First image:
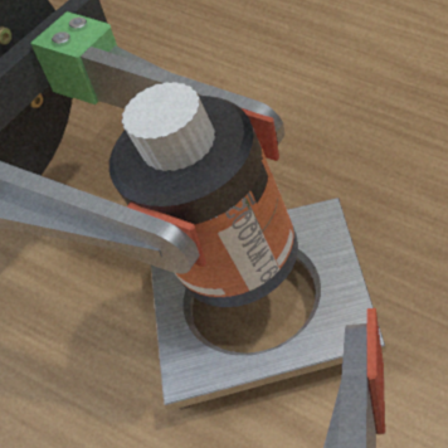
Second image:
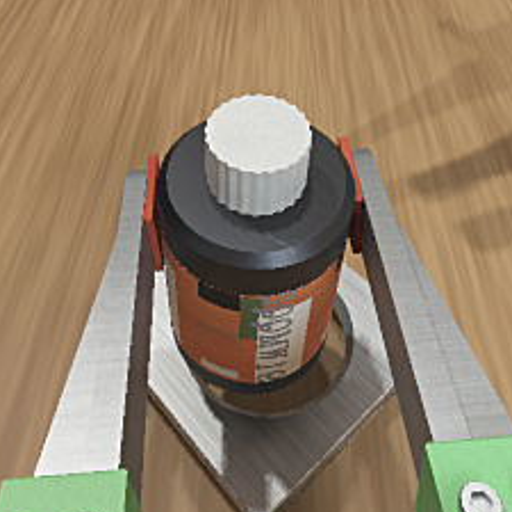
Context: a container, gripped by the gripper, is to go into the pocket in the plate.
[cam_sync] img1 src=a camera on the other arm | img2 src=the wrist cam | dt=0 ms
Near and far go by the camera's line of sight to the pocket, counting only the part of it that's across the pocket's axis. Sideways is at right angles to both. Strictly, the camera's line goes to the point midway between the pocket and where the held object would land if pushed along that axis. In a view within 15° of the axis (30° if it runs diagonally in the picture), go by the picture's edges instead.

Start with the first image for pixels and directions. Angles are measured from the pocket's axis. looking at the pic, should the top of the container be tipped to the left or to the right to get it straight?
right
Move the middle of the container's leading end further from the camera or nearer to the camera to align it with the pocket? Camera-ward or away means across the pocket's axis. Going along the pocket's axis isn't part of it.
Nearer
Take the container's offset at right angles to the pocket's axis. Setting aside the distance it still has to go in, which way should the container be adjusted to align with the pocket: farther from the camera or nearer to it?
Nearer
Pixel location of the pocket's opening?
[252, 293]
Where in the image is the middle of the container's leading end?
[240, 257]
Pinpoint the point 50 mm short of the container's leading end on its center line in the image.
[185, 154]
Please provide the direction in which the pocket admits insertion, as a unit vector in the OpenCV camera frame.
[0.01, 0.61, 0.79]
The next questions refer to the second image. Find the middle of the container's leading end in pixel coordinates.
[249, 317]
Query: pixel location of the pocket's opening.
[267, 330]
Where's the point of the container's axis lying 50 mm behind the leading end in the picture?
[255, 190]
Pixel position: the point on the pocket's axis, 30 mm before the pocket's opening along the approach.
[263, 258]
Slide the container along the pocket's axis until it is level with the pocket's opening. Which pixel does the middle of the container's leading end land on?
[251, 346]
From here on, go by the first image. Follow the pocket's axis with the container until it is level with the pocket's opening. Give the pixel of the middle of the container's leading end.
[247, 279]
